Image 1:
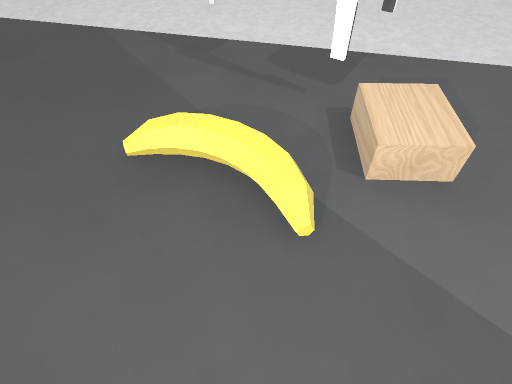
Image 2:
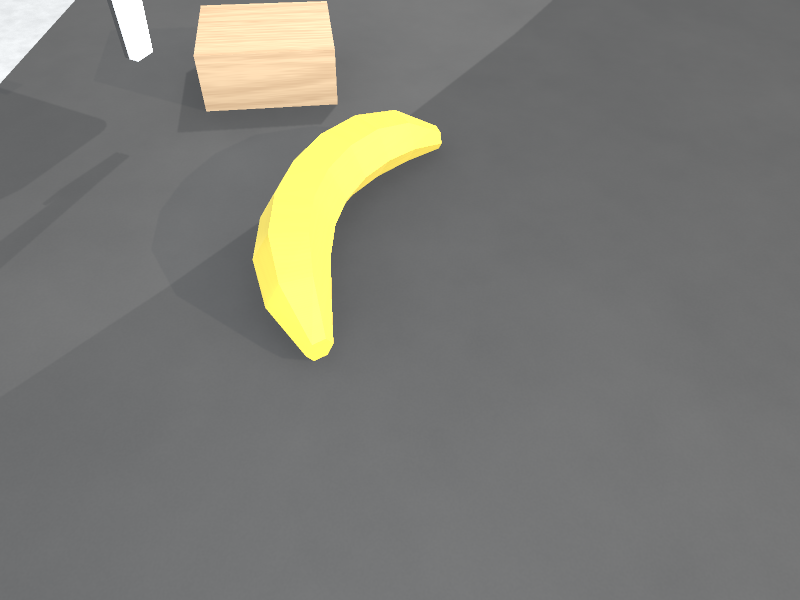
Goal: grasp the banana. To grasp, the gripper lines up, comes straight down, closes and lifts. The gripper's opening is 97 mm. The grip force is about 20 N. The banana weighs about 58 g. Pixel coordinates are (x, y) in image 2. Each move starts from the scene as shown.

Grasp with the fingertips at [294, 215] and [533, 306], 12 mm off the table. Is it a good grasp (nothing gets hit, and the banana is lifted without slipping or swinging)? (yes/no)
no

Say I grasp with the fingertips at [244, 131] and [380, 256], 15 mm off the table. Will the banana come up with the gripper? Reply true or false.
false

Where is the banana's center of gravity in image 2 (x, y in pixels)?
[331, 197]

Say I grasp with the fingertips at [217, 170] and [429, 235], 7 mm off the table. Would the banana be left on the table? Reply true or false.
false
